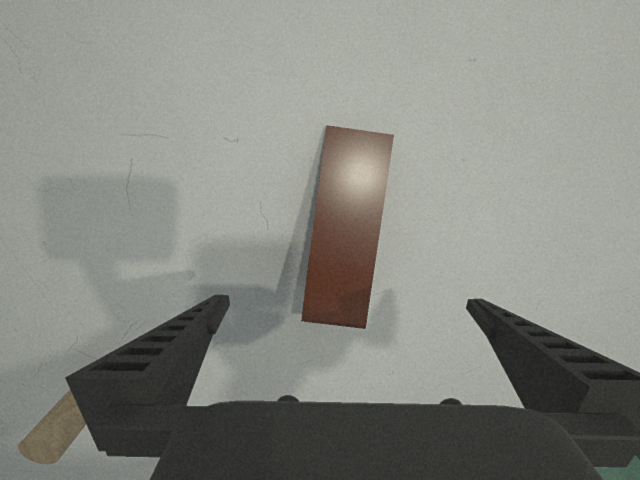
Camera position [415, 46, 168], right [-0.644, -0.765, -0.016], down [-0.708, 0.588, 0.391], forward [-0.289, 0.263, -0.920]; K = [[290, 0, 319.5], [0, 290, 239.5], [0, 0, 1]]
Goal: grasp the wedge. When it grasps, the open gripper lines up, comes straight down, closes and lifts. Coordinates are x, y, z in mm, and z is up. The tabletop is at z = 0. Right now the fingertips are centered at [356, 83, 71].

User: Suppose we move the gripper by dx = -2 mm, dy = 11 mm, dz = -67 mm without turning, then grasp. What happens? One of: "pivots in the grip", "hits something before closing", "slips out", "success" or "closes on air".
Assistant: success

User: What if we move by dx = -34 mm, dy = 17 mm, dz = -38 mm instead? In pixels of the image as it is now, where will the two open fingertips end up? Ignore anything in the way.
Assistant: [273, 315] and [439, 317]

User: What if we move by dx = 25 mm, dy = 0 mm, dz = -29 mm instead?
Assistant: [210, 230] and [412, 232]

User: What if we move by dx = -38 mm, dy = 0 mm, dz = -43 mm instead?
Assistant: [300, 299] and [466, 302]

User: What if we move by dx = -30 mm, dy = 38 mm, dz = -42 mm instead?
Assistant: [244, 324] and [402, 327]
